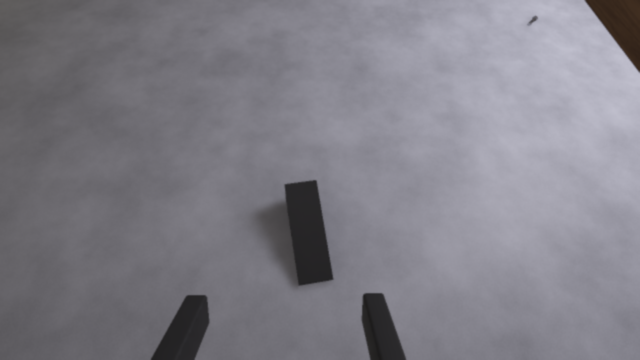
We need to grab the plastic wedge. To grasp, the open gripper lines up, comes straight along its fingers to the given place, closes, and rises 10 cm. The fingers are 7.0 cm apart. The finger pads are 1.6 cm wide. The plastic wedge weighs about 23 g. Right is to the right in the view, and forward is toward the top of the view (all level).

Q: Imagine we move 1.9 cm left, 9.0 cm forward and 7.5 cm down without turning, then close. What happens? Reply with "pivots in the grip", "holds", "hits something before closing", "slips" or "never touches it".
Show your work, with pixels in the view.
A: Open fingertips: (227, 213) and (318, 213)
Their height above the table: 1.3 cm
Way in: a finger hits the plastic wedge at (320, 227).
Answer: hits something before closing

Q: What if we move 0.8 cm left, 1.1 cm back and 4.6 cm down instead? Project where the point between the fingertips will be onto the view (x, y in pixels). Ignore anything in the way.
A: (274, 350)

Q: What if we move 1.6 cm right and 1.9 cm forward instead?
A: (321, 269)
